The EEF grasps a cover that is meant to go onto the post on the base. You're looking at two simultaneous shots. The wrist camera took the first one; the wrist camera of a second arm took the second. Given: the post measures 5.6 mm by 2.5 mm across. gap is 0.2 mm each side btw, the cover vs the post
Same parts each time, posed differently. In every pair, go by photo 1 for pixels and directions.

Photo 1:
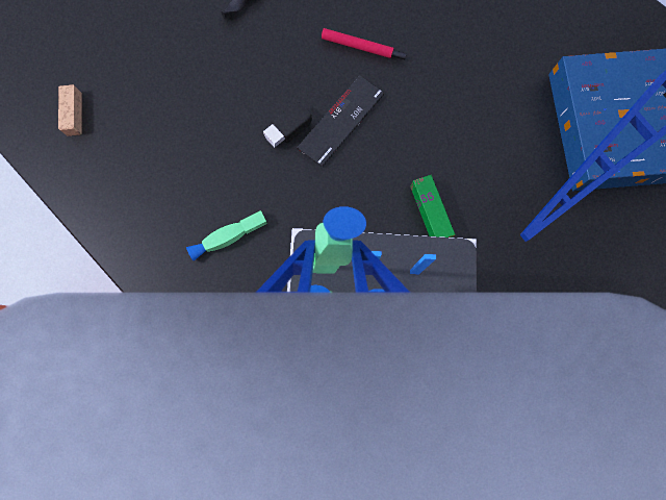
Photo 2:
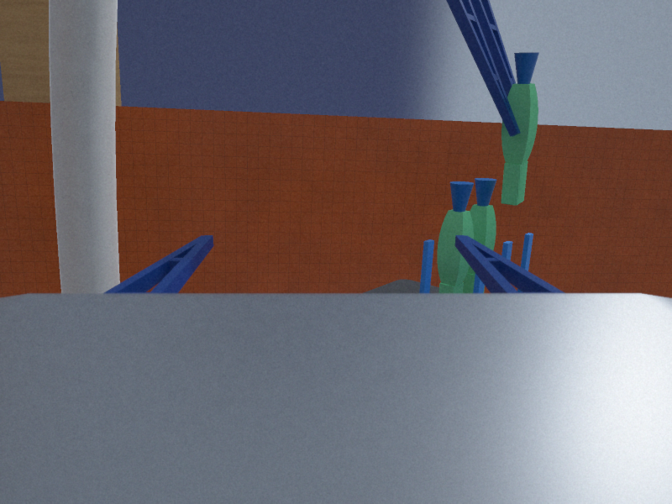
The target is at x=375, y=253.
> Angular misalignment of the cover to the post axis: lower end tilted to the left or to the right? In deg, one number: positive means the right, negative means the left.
-7

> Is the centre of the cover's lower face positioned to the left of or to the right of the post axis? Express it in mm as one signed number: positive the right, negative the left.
-27.1

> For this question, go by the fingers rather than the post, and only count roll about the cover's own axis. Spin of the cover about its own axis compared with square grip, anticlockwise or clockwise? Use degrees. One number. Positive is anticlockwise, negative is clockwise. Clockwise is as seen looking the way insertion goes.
0

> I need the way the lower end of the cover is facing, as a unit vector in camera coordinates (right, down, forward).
[-0.12, 0.22, 0.97]

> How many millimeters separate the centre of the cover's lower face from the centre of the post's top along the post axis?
15.7 mm

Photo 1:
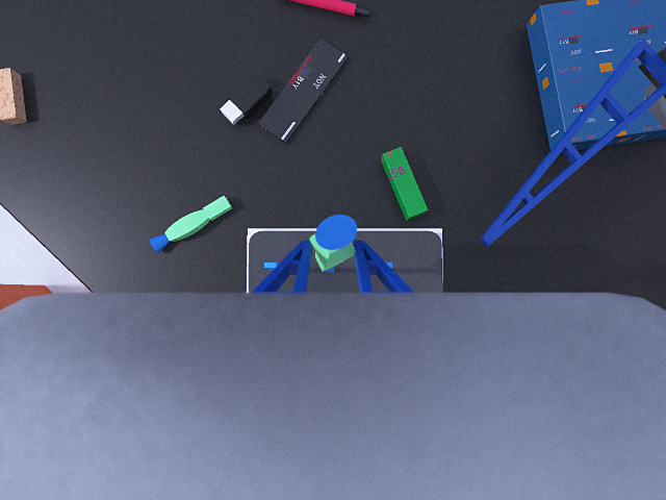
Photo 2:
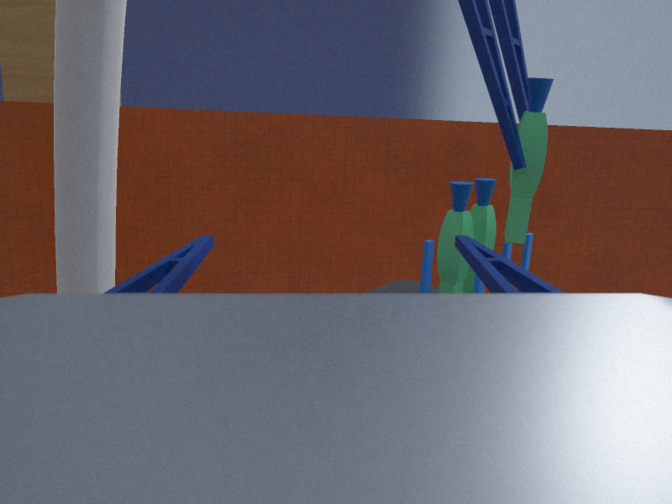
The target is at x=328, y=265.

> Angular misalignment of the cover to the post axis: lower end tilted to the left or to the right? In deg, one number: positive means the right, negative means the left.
-2

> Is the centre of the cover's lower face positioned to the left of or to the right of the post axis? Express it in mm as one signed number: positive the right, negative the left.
0.5

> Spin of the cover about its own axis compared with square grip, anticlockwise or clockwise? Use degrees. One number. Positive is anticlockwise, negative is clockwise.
27

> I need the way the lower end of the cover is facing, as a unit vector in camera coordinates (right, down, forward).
[-0.04, 0.14, 0.99]

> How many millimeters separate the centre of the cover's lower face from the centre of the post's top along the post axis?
1.6 mm

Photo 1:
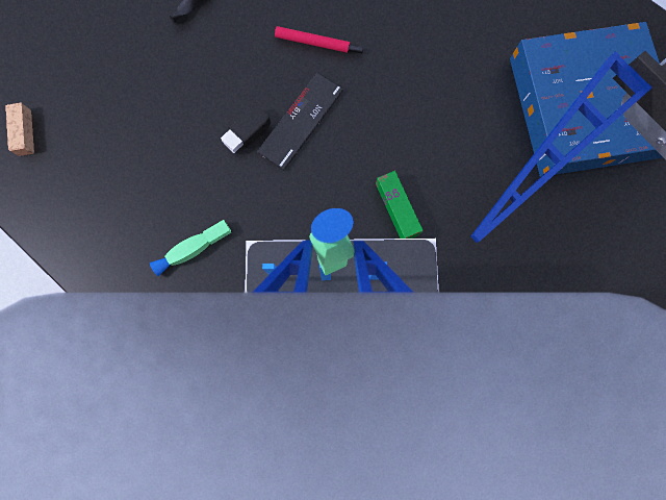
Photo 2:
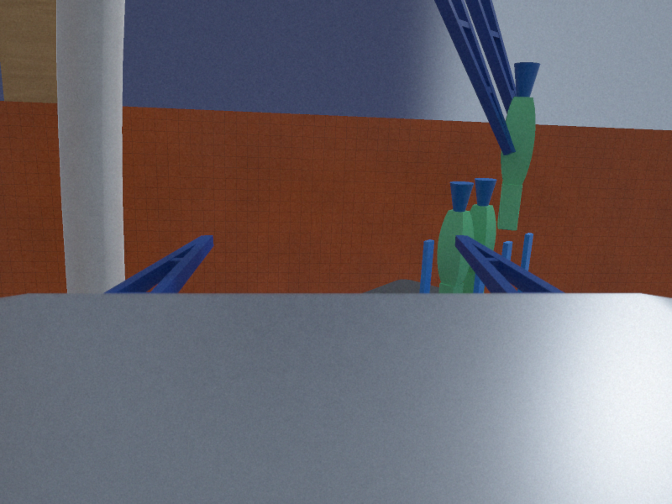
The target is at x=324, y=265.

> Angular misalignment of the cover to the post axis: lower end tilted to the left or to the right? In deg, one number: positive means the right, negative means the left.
0

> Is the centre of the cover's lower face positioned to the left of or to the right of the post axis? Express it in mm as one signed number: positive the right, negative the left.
3.8

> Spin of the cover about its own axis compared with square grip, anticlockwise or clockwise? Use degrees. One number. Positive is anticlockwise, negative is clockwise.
25

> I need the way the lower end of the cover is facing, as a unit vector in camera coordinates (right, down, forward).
[0.00, 0.19, 0.98]

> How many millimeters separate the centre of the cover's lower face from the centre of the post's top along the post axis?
7.7 mm

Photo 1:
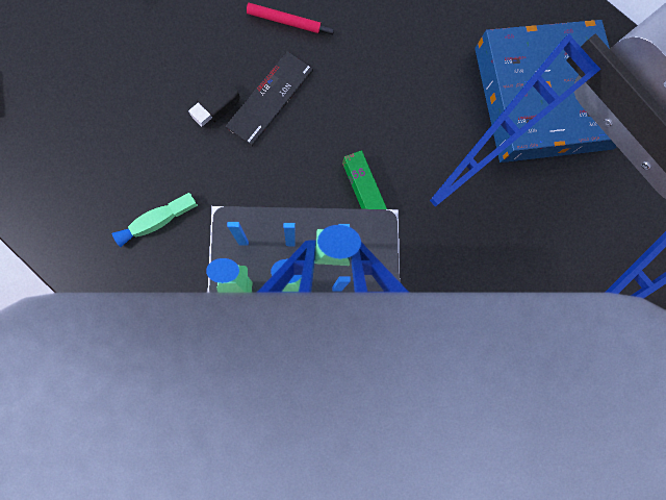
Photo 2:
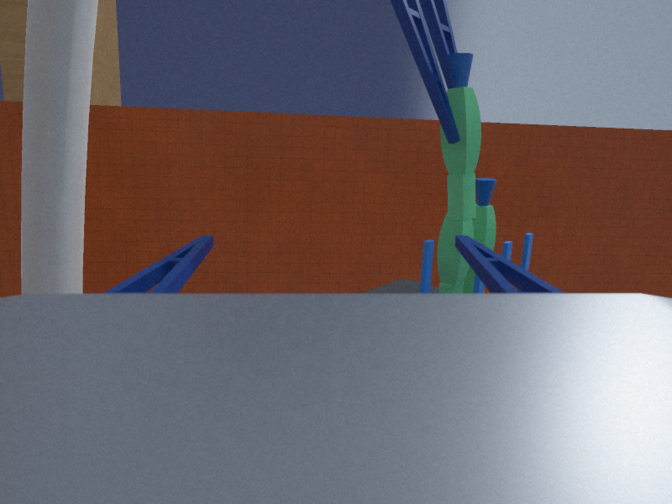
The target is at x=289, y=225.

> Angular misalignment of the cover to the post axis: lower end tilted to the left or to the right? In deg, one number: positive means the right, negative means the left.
1

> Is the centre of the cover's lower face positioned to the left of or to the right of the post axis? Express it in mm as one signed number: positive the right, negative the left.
19.3

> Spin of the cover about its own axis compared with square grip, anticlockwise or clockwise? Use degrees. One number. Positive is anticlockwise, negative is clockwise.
-4

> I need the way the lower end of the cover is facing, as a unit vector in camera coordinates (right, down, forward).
[-0.06, 0.06, 1.00]

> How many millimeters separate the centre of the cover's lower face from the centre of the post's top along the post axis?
11.1 mm

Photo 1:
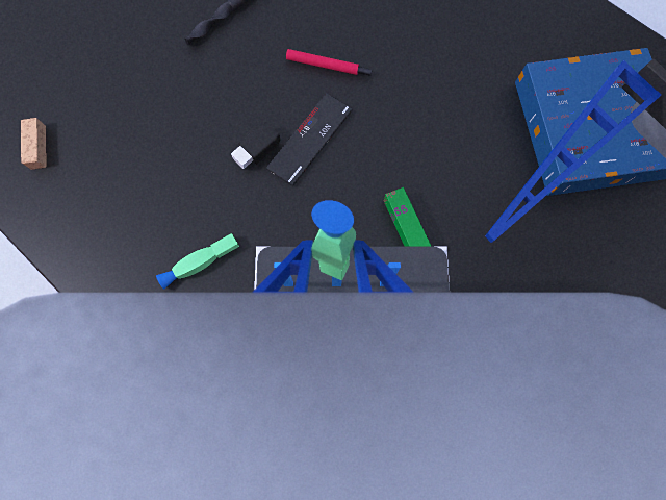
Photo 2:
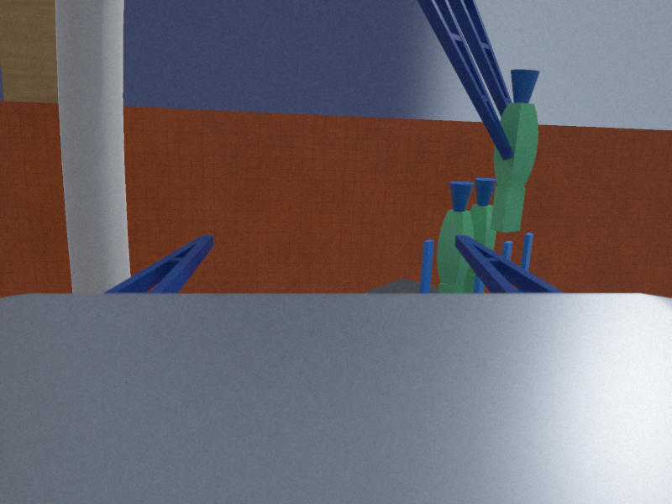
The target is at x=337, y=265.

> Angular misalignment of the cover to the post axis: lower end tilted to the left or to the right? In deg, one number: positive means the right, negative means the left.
1

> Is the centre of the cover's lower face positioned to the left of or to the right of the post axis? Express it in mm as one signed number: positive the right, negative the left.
-1.3

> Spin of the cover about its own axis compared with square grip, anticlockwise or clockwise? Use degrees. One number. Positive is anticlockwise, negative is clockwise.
-24

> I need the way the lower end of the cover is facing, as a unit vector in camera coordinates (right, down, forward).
[0.01, 0.26, 0.96]

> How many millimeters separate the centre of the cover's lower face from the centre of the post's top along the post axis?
5.3 mm
